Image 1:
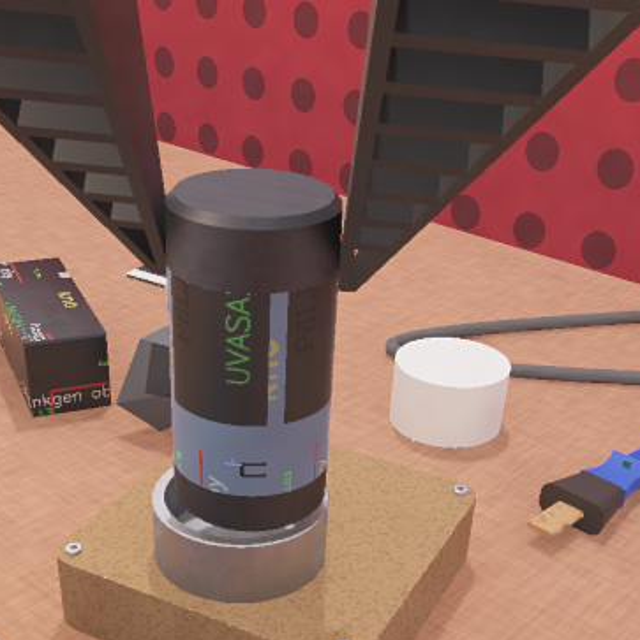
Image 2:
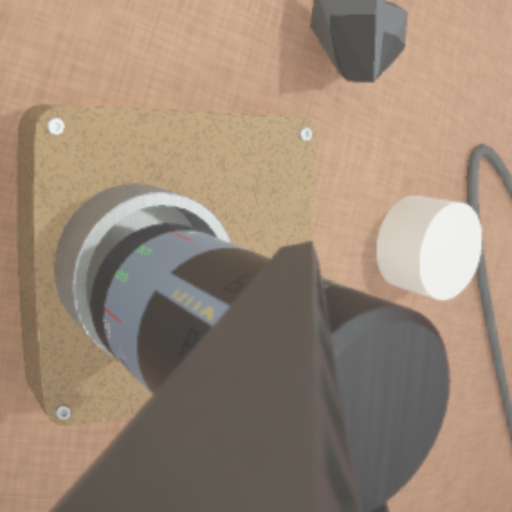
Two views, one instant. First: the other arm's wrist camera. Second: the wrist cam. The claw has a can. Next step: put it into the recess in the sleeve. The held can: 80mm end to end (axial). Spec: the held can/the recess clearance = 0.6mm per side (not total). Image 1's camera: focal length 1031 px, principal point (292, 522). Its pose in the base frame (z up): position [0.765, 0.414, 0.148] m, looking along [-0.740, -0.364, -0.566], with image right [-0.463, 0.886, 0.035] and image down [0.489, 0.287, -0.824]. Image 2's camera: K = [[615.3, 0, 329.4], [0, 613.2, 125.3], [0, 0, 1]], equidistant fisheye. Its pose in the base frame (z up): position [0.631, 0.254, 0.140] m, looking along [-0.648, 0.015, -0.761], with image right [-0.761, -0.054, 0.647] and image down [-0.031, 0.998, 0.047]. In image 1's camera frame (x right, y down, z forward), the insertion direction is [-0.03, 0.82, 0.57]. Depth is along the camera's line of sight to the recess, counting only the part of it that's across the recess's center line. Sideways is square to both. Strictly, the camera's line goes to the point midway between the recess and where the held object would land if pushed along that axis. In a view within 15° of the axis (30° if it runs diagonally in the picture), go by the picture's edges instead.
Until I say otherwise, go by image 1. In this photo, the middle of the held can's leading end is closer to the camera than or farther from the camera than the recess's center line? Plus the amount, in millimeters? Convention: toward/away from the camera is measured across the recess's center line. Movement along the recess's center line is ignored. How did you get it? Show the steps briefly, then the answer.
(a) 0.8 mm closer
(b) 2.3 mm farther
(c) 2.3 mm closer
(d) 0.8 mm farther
Image 1: leading end at (250, 493), recess at (240, 494)
Image 2: leading end at (160, 296), recess at (159, 281)
Let g be the gap along the axis, d the offset away from image 1's camera, and s the offset to the right in image 1
s ≈ 2.5 mm
In image 1 it looks 0.4 mm out along the axis: 0.84 g + 0.54 d = 0.4
In image 2 it looks 3.2 mm across the axis (down is positive): -0.9 d + 0.44 s = 3.2
Solving: g = 2.0 mm, d = -2.3 mm
=> c

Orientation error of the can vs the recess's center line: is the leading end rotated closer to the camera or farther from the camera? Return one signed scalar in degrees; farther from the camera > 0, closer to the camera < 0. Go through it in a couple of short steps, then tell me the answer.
Leading end at (250, 493)
50 mm back along its center line: (252, 316)
If it were straight, that would be at (252, 316)
The difference has a component of 0.0 px farther from the camera
At about 1.69 px/mm, that's 0.0 / 1.69 = 0.0 mm
Its back end leans asin(0.0 / 50) = 0° that way
=> 0

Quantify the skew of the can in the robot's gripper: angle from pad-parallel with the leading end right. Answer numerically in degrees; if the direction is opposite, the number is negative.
2
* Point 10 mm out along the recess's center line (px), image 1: (240, 462)
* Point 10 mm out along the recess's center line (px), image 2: (176, 292)
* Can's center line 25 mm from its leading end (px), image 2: (207, 326)
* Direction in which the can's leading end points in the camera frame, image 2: [-0.65, -0.05, 0.76]
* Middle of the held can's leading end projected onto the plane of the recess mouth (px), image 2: (156, 294)
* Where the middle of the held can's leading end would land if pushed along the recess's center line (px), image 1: (250, 499)
